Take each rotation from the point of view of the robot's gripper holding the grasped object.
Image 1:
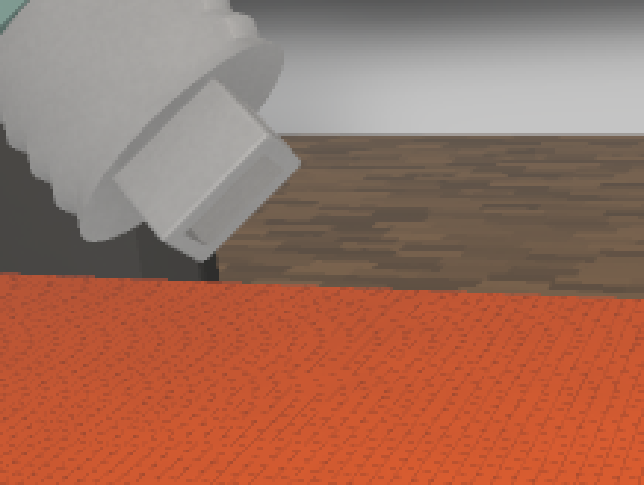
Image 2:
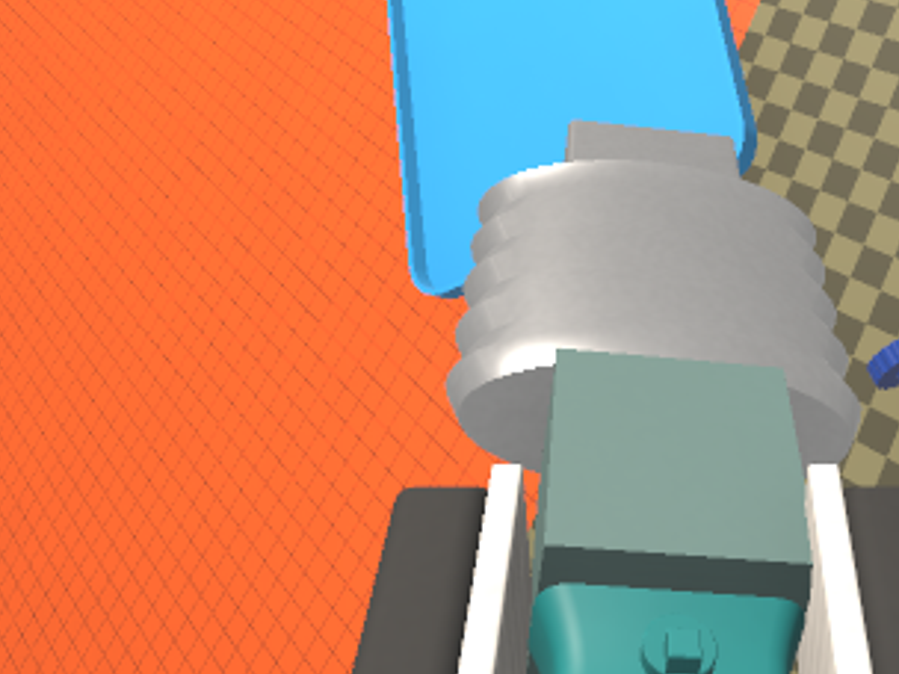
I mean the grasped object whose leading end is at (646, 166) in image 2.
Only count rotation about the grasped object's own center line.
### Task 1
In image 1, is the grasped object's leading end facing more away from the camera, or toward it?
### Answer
toward
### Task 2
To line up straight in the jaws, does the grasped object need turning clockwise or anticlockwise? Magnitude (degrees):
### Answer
8° anticlockwise
